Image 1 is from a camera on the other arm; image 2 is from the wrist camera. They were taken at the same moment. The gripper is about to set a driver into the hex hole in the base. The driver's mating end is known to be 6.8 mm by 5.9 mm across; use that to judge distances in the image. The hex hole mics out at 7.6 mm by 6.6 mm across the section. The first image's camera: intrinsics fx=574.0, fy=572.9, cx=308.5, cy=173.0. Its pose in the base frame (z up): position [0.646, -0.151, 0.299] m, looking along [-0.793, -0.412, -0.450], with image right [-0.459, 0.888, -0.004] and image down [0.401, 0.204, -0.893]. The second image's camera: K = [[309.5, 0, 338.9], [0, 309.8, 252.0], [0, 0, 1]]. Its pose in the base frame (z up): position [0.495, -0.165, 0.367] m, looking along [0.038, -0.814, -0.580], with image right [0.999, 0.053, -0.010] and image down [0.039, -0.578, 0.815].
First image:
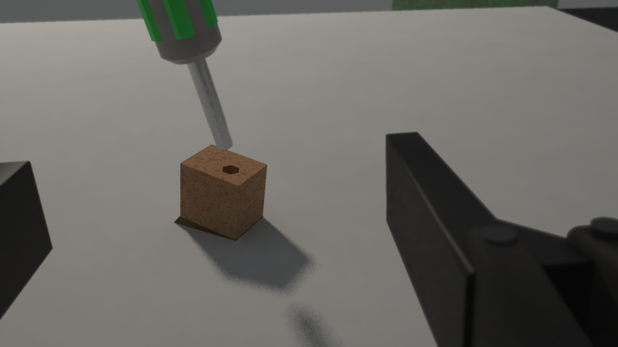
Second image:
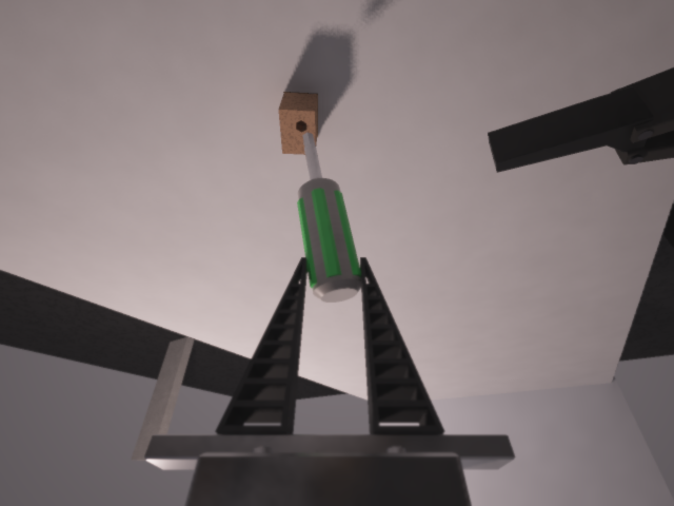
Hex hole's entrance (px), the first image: [230, 169]
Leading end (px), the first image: [225, 146]
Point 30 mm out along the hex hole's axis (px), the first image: [234, 101]
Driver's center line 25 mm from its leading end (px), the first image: [205, 89]
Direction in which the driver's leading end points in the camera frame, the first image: [0.21, 0.81, 0.54]
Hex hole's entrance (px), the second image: [301, 126]
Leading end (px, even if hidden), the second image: [307, 136]
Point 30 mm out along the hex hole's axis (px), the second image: [296, 151]
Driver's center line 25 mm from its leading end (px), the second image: [314, 168]
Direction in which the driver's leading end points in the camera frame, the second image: [-0.18, -0.87, 0.45]
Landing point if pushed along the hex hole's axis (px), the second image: [309, 126]
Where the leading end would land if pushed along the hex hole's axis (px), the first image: [224, 174]
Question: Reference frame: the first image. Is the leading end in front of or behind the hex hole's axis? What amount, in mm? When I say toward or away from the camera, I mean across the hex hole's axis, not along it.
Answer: 4.2 mm in front
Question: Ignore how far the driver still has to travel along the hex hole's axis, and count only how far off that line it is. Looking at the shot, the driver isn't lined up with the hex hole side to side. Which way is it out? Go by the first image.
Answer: Left
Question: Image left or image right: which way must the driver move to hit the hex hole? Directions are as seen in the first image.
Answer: Image right
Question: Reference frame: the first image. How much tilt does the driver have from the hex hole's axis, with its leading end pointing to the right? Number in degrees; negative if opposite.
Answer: 19
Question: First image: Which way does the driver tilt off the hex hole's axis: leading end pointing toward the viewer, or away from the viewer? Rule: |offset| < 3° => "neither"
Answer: neither
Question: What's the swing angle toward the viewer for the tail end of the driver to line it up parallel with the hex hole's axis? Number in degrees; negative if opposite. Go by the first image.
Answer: -2
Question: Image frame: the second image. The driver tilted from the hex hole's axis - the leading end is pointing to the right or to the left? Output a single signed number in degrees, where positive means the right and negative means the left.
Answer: -14
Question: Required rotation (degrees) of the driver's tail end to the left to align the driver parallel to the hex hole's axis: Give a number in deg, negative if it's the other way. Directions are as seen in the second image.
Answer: 14
